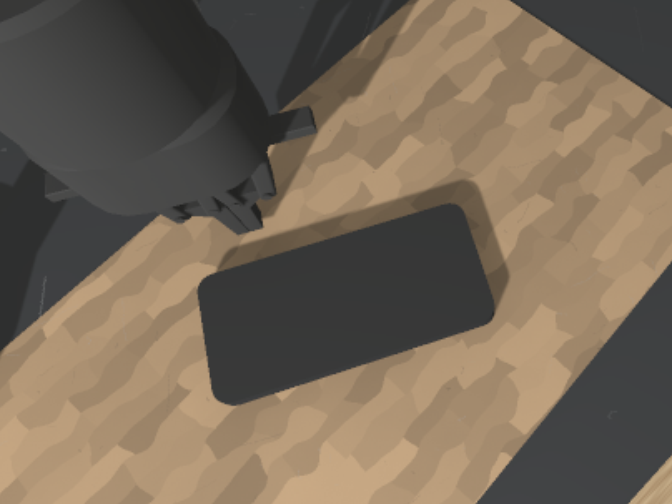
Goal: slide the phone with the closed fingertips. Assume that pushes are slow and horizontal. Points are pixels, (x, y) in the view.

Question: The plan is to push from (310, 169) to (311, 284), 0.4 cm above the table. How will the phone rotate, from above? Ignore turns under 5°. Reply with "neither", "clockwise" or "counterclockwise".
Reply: counterclockwise
